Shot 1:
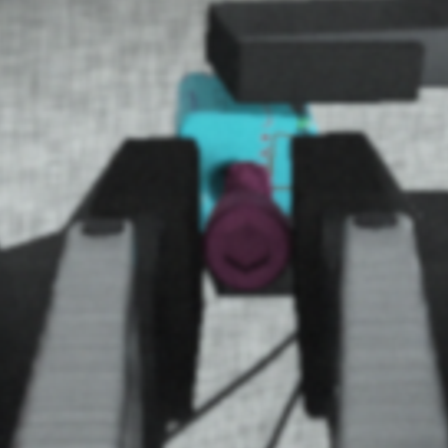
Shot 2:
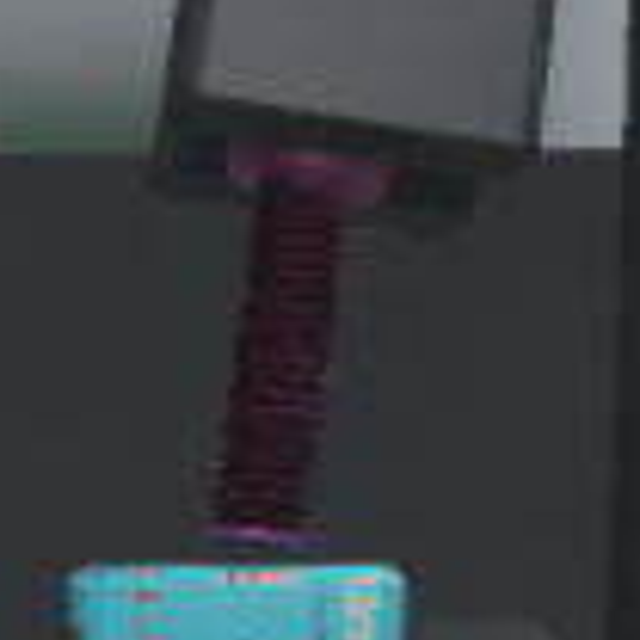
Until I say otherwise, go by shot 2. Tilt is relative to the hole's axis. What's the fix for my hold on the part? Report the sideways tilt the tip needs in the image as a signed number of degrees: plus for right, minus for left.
8°
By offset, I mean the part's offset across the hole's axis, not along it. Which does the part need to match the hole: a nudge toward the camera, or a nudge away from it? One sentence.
It needs a nudge away from the camera.
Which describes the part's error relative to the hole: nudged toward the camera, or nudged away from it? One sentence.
It's nudged toward the camera.
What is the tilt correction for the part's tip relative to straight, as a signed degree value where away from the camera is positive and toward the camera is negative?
+4°
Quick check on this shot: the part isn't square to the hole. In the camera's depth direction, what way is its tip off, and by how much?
Toward the camera, 4°
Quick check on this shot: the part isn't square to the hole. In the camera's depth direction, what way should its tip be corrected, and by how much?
Away from the camera, 4°
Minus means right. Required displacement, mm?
3 mm
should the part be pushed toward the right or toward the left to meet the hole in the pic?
toward the left
